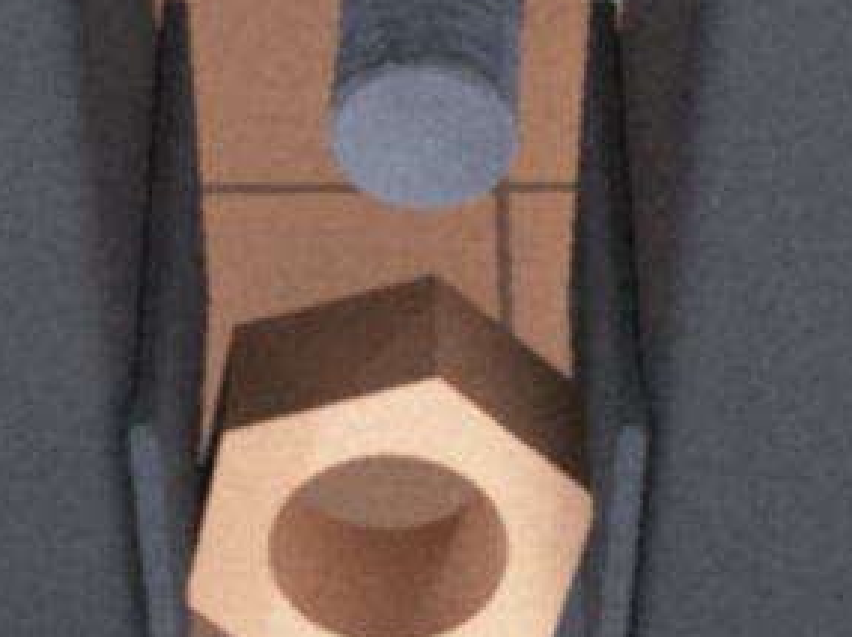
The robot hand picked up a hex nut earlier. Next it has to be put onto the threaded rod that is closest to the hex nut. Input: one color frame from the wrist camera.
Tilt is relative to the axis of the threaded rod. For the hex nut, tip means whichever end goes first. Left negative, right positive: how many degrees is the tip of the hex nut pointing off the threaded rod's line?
-3°

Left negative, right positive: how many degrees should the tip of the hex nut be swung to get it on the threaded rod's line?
3°

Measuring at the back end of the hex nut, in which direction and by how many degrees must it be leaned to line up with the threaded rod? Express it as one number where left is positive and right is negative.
+3°

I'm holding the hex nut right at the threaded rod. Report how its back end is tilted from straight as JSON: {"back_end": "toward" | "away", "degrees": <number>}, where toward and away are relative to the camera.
{"back_end": "toward", "degrees": 12}
